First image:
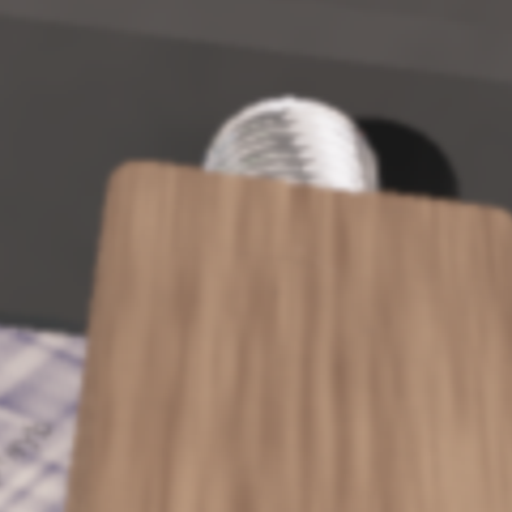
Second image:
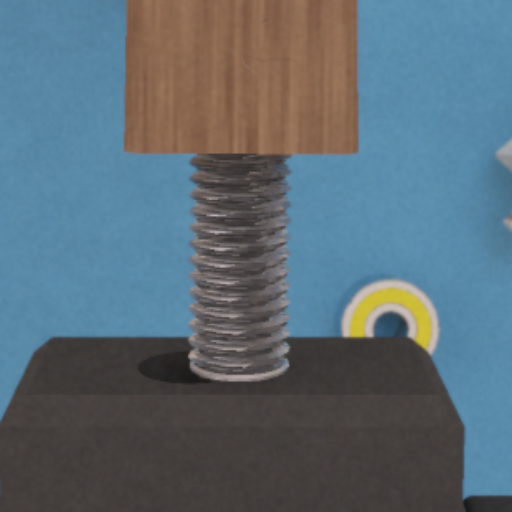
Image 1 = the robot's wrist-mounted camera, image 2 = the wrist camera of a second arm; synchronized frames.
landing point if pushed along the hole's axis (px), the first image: [289, 172]
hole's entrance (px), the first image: [368, 200]
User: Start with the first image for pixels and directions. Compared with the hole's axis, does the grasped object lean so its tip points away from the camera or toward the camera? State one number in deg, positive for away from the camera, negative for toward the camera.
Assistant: 0
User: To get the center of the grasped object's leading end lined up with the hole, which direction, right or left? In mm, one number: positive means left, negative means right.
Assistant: -4.4
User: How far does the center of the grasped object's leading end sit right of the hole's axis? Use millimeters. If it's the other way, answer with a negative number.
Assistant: -4.4
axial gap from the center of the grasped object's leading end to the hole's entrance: 0.2 mm
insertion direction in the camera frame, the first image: [0.02, -0.38, 0.93]
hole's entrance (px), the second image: [191, 366]
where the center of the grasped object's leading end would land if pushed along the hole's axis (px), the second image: [239, 370]
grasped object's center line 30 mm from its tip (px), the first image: [288, 437]
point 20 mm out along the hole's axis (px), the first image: [377, 370]
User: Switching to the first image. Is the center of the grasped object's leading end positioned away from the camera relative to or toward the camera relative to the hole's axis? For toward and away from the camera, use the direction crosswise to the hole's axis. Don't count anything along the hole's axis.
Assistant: toward
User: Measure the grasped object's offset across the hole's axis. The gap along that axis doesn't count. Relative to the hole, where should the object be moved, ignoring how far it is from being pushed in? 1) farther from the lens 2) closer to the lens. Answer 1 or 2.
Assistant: 1
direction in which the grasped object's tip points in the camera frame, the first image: [0.02, -0.38, 0.93]
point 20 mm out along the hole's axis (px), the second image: [190, 165]
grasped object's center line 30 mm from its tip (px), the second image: [240, 61]
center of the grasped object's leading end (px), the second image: [239, 368]
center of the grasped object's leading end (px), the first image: [289, 173]
